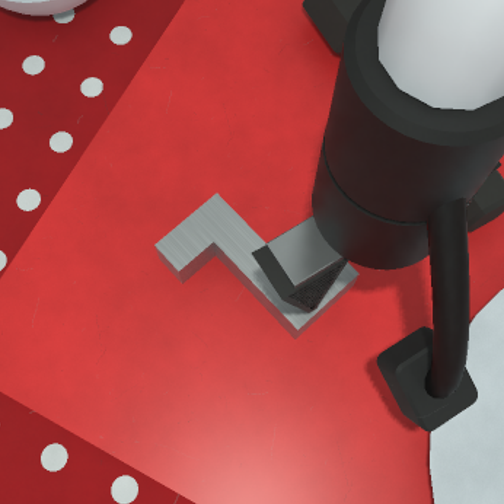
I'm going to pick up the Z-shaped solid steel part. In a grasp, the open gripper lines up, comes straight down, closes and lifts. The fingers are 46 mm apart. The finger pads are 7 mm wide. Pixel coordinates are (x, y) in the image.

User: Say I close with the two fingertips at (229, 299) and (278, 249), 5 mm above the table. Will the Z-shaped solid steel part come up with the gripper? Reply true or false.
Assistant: true
